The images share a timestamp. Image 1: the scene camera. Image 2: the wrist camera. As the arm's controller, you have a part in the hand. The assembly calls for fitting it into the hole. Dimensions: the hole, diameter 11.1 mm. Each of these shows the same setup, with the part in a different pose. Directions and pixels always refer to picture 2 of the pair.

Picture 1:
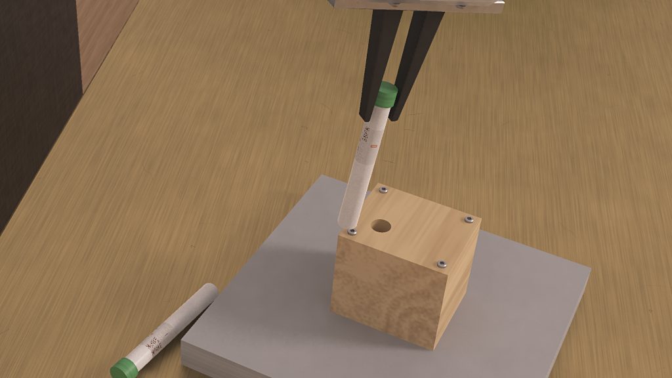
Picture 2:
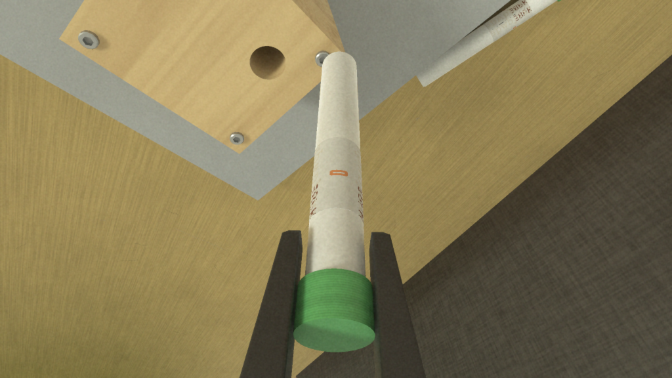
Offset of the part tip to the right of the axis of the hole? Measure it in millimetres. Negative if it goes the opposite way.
21
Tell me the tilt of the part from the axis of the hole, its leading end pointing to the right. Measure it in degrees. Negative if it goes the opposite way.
9.0
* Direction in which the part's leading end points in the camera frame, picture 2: [0.02, -0.72, 0.69]

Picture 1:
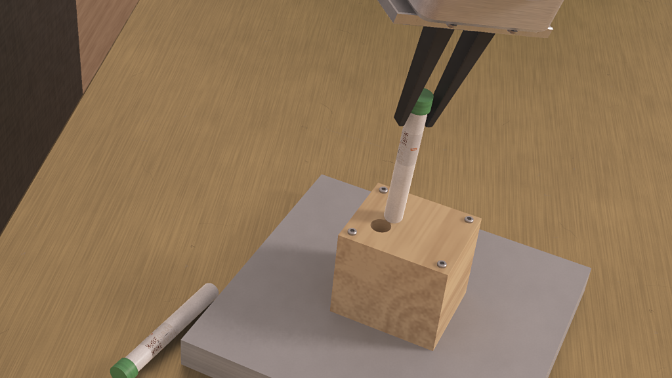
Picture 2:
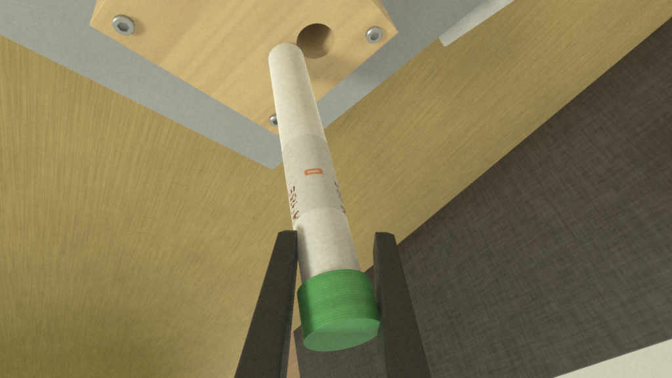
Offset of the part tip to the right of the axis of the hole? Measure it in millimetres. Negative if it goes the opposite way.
-10
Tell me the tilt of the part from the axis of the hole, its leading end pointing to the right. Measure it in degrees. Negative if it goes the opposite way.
0.4
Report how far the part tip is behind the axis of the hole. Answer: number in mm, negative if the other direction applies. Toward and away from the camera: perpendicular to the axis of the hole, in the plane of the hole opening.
2
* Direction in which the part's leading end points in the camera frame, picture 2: [-0.19, -0.74, 0.64]

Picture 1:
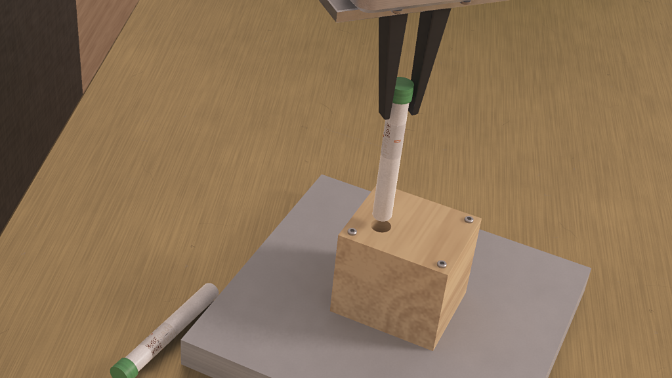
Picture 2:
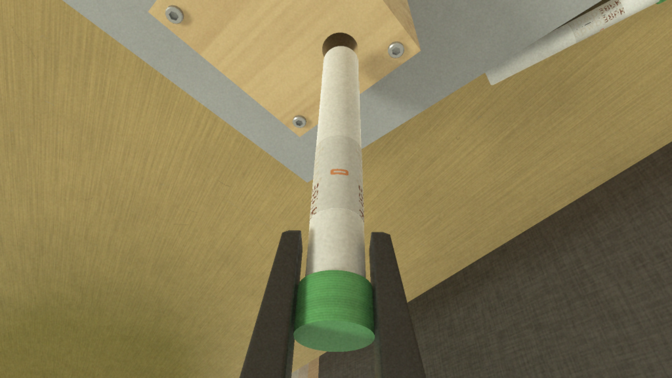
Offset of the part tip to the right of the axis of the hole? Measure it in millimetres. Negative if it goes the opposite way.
0
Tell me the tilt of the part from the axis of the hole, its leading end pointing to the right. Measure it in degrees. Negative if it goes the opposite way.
0.3
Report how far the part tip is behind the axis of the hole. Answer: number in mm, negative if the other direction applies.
0
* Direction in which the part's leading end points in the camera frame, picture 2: [0.02, -0.74, 0.67]

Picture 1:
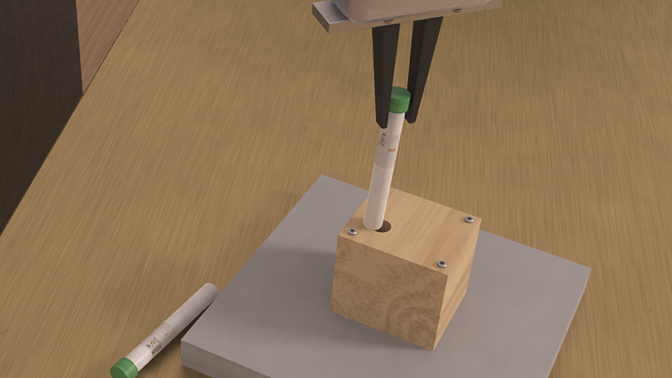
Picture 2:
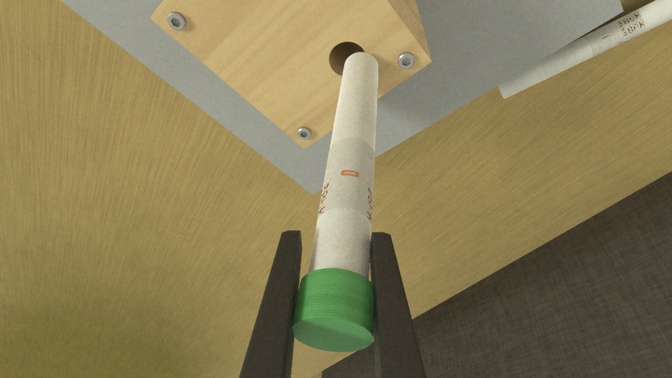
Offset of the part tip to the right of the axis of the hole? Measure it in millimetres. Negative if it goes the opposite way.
4
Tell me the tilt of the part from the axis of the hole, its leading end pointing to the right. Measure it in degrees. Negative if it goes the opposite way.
3.3
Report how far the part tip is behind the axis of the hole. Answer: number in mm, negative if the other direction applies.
2
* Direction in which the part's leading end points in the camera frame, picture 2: [0.10, -0.72, 0.69]
